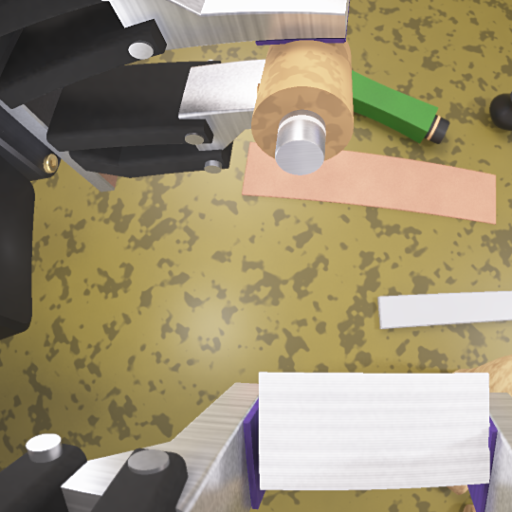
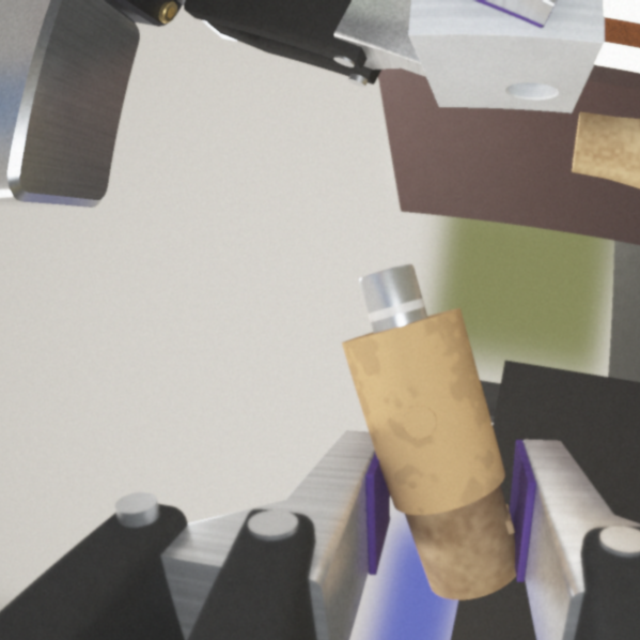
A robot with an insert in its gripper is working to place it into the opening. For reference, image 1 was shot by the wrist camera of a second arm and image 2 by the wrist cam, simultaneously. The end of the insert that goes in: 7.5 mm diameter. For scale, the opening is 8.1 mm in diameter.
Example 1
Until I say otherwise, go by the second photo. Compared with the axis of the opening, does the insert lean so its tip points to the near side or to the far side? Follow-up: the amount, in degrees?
3 degrees to the far side

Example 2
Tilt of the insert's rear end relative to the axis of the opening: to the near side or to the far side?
near side

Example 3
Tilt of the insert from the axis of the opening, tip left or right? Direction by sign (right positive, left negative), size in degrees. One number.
-17

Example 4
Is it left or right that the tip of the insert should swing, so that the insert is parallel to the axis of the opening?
right

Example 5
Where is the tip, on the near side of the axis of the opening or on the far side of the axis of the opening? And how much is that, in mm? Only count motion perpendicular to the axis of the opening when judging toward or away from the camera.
16.0 mm to the near side

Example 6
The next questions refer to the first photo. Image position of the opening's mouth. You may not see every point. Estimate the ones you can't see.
(398,378)

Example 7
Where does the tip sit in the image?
(299,158)

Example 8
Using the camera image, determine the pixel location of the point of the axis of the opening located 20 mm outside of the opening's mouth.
(397,267)

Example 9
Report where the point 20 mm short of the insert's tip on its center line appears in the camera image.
(306,85)

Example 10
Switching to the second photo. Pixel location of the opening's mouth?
(531,91)

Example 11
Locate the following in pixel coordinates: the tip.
(385,271)

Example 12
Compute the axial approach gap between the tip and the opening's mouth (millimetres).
31.0

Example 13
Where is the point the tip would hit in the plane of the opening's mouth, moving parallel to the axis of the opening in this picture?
(397,48)

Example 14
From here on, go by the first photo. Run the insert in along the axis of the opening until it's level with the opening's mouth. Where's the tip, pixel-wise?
(289,371)

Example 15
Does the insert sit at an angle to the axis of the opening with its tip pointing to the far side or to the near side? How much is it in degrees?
18 degrees to the near side

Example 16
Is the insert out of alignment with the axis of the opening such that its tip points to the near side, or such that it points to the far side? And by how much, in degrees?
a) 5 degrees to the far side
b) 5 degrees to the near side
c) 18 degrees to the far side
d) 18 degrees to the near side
d
